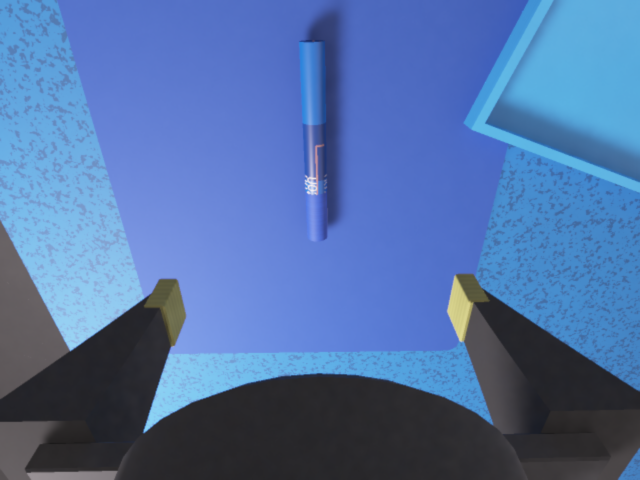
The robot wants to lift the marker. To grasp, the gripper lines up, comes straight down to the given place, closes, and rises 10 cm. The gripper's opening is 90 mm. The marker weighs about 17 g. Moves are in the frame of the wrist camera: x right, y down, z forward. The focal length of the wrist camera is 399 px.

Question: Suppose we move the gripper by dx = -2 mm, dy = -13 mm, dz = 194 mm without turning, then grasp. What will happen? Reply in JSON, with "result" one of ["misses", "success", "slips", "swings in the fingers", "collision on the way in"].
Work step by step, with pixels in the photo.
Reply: Open fingertips: (261, 247) and (370, 246)
Their height above the table: 4 mm
Way in: clear.
Between the pads: nothing. They close 5 mm to the side of it.
Answer: {"result": "misses"}

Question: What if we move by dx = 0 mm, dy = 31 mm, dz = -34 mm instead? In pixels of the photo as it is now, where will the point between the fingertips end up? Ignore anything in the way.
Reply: (316, 436)

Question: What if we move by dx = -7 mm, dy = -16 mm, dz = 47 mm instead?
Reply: (303, 246)
